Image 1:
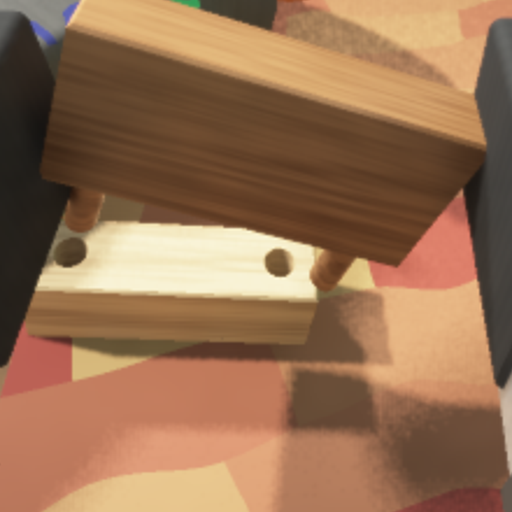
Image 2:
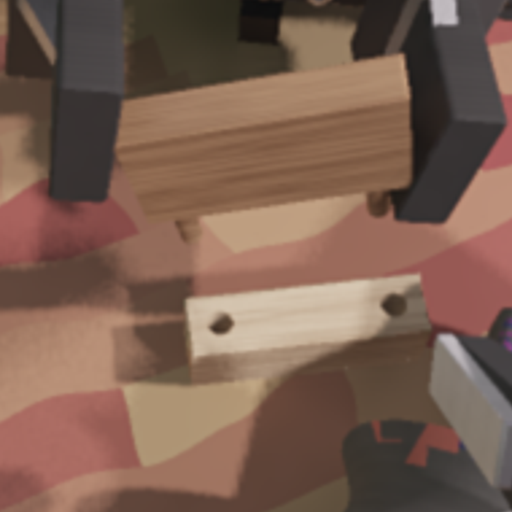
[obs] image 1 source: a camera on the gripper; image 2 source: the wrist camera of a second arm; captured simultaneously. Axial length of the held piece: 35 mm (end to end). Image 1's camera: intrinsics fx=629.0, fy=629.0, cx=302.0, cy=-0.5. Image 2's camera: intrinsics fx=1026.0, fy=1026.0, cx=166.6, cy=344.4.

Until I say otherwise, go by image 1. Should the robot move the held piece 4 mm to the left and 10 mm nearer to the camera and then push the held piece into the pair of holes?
Not yet. That move goes the wrong way. Tilt the held piece's top 12° to the left, pivoting on its bottom. Roll it 5° anticlockwise, as seen from its top. Shift the held piece 4 mm to the left and 10 mm further from the camera. Then push it straight in.

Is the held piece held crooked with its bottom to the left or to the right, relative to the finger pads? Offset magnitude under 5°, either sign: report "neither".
Left
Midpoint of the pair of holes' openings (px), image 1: (177, 257)
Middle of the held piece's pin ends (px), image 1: (205, 251)
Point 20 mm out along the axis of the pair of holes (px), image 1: (181, 178)
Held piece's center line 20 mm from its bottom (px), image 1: (249, 157)
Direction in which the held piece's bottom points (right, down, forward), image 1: [-0.34, 0.76, 0.56]
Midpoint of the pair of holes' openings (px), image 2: (307, 313)
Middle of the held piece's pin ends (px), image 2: (284, 223)
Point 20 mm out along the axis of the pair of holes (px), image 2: (318, 260)
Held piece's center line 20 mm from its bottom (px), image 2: (269, 159)
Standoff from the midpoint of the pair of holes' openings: 18 mm
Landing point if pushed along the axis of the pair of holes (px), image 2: (276, 272)
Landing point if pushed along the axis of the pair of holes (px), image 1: (198, 318)

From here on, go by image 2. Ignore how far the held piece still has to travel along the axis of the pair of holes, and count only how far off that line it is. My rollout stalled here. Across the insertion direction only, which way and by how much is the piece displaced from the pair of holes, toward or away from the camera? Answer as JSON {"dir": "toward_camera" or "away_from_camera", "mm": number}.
{"dir": "away_from_camera", "mm": 8}

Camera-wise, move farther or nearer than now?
Nearer

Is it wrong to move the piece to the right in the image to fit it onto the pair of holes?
No

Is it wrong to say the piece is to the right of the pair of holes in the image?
Yes

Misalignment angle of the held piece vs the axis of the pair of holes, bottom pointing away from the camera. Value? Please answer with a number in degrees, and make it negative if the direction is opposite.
3
